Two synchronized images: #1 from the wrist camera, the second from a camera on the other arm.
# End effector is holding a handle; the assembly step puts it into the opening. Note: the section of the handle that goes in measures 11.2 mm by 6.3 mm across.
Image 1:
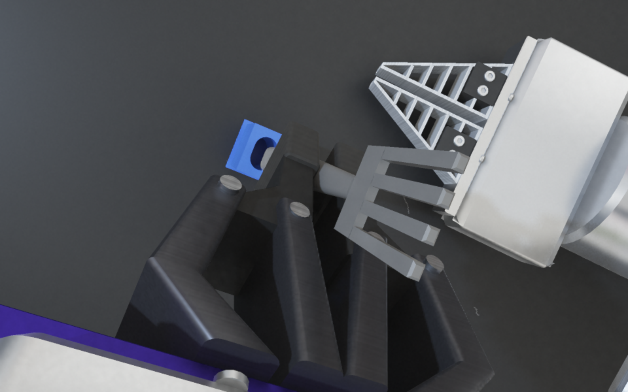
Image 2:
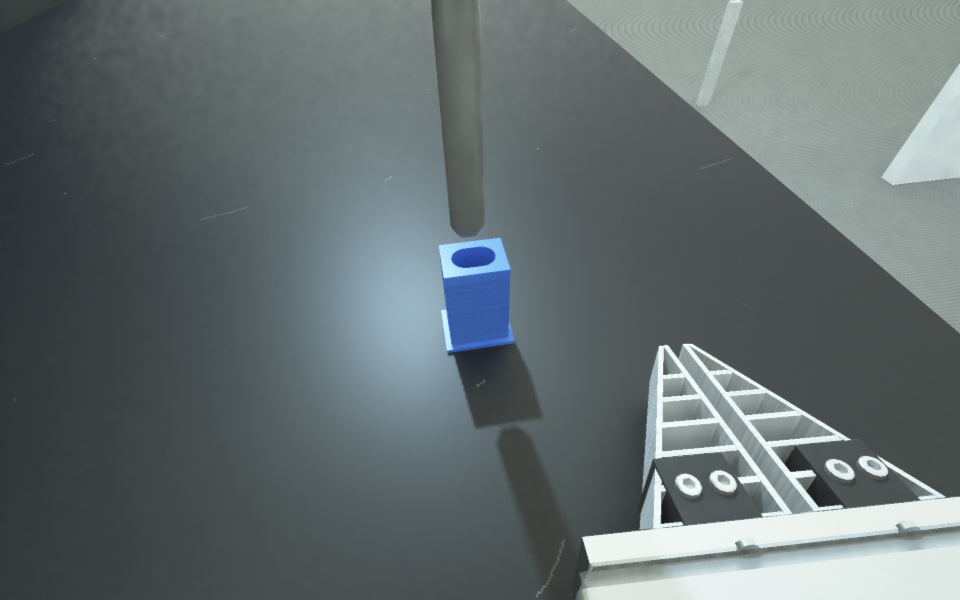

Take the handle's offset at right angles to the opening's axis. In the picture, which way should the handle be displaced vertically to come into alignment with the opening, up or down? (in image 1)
Up
